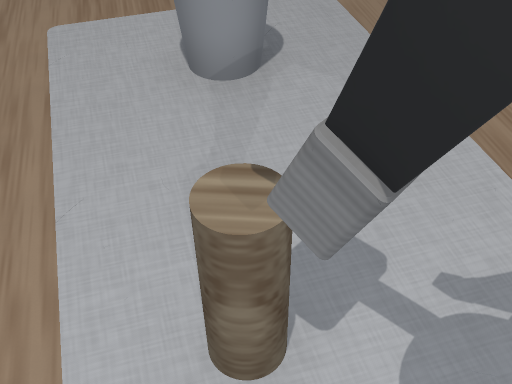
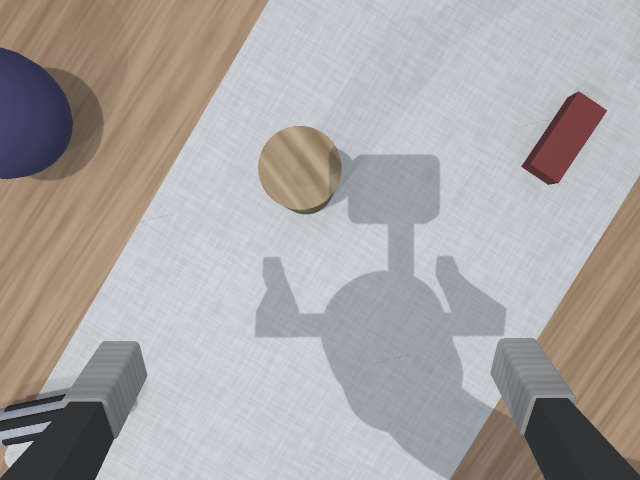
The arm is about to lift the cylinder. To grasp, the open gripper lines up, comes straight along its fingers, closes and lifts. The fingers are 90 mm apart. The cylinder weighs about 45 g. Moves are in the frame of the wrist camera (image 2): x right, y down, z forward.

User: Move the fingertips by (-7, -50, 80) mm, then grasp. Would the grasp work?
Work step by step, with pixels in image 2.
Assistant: Open fingertips: (204, 196) and (403, 195)
Their height above the table: 66 mm
Way in: clear.
The fingers overlap it by 21 mm from their tips.
Width at the pads: 30 mm
Once gripped, the pads press on it about 20° from head-on.
Weight: about 45 g
Center of mass: (303, 179)
The pads can hold that.
Answer: Yes

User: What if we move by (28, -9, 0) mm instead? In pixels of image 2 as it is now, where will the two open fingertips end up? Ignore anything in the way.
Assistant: (252, 324) and (600, 322)

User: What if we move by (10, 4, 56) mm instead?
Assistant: (231, 329) and (460, 327)

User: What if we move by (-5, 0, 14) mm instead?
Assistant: (147, 345) and (455, 342)

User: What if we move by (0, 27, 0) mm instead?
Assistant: (144, 462) and (493, 459)
